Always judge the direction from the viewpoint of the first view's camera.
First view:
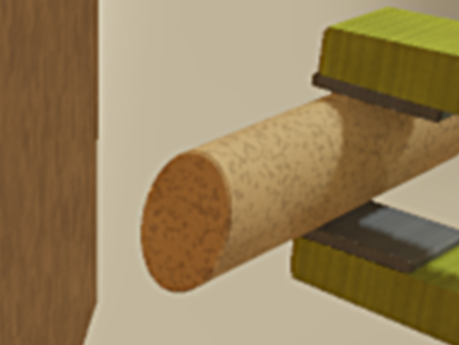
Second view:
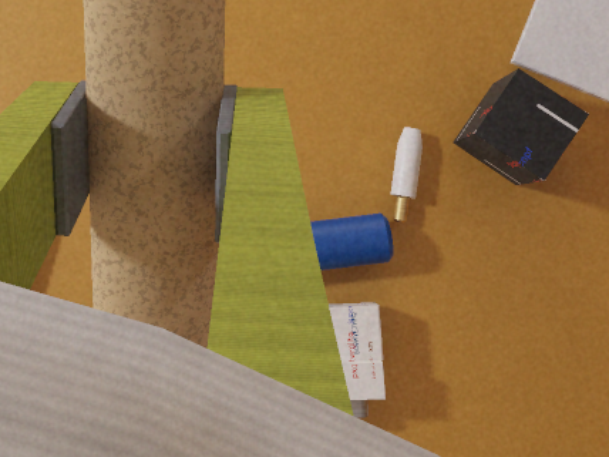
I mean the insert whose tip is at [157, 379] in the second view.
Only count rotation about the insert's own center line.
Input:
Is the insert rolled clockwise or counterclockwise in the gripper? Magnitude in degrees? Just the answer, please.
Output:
Clockwise, 14 degrees
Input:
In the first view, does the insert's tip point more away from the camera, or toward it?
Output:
Toward
